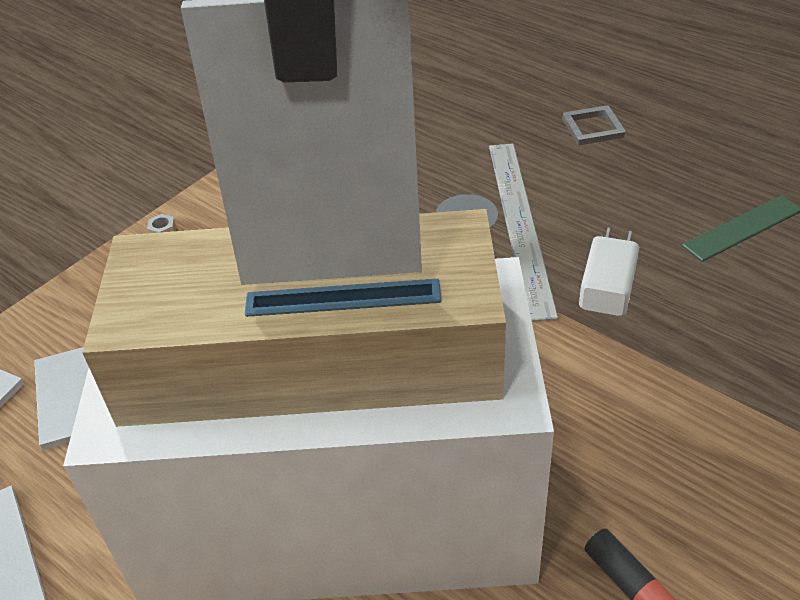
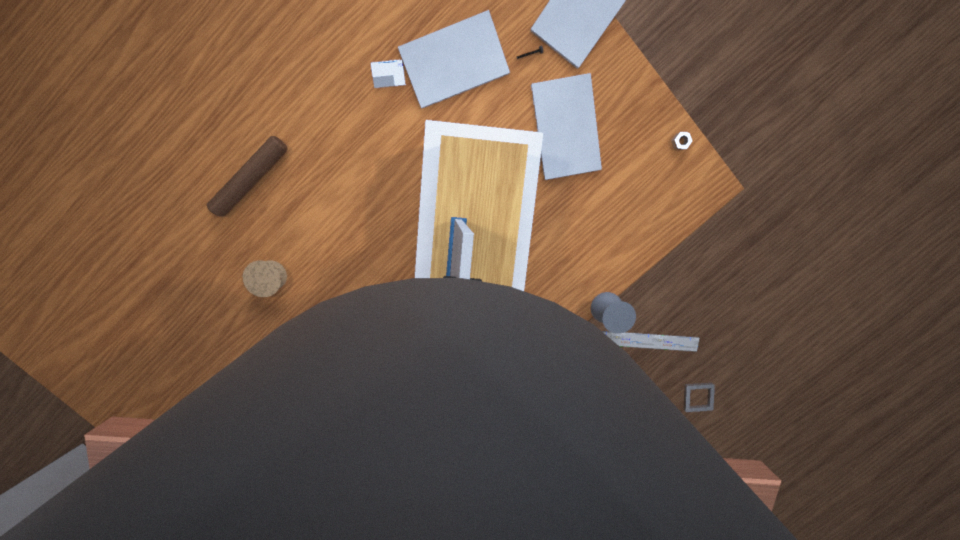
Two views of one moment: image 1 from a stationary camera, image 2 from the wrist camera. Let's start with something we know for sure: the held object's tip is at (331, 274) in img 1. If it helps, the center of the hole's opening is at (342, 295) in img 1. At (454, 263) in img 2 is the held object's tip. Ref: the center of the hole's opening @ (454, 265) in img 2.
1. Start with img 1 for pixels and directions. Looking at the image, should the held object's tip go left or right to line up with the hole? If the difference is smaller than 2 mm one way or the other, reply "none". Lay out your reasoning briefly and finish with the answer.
Tip at (331, 274), hole at (342, 295)
Gap along the axis ≈ 10.4 mm
Pushed straight in, it lands at (335, 296)
Its miss has a component of 7.7 px left
Scale that way ≈ 2.86 px/mm
Offset = 7.7 / 2.86 = 2.7 mm
So: right
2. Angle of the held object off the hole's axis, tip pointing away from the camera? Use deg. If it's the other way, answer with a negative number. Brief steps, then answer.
Tip at (331, 274)
50 mm back along its center line: (314, 148)
If it were straight, that would be at (313, 155)
The difference has a component of 7.0 px farther from the camera
At about 1.92 px/mm, that's 7.0 / 1.92 = 3.6 mm
Its tail end leans asin(3.6 / 50) = 4° that way, so its tip points closer to the camera
So: -4
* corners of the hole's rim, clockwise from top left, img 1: (253, 296), (431, 283), (432, 295), (252, 307)
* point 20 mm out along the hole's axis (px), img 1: (336, 253)
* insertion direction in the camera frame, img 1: [0.06, 0.71, 0.71]
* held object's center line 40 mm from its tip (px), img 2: (456, 275)
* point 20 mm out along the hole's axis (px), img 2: (453, 270)
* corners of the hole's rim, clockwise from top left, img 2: (454, 221), (462, 222), (454, 307), (447, 306)
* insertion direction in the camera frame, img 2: [-0.03, -0.18, 0.98]
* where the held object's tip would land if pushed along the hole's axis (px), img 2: (455, 261)
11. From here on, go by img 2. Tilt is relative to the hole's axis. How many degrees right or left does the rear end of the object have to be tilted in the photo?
4° left.
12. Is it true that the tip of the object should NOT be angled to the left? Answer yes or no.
yes
